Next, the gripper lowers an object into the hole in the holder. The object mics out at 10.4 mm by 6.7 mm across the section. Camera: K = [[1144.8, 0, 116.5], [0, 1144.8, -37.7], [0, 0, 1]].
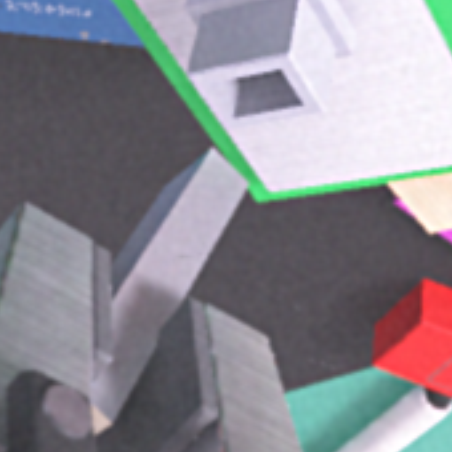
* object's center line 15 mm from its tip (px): (165, 250)
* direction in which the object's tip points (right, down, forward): [0.40, -0.37, 0.83]
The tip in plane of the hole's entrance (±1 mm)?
no
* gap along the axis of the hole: 18.9 mm
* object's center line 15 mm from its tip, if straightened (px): (184, 282)
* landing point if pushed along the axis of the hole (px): (229, 80)
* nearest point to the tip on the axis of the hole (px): (235, 199)
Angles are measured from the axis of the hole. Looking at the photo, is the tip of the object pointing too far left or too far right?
It's pointing too far right.
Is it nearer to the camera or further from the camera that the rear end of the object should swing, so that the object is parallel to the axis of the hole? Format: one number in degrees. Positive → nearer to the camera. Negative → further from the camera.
-17
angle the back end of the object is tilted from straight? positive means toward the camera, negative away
+17°
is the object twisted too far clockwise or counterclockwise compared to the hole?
counterclockwise
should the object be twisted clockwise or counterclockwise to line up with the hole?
clockwise
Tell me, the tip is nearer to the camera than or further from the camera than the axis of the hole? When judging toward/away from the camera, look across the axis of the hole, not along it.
nearer
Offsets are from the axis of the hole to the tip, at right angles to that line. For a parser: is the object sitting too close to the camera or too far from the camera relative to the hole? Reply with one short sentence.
It is too close to the camera.
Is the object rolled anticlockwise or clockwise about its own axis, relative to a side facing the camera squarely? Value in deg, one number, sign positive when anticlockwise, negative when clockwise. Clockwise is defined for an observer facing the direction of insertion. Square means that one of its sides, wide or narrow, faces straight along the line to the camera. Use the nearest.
-15
